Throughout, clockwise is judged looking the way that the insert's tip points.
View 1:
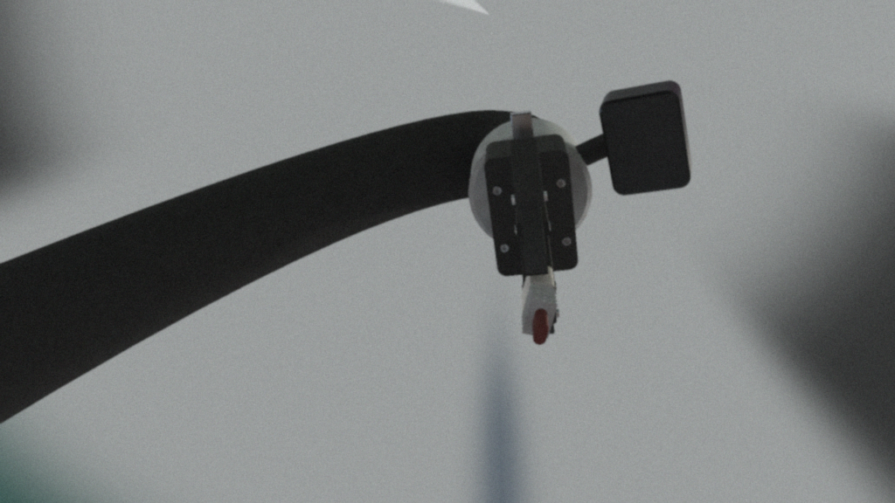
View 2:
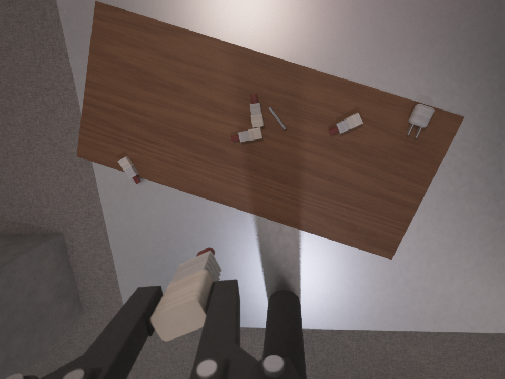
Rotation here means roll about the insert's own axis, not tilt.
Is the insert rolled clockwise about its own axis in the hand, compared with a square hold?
no
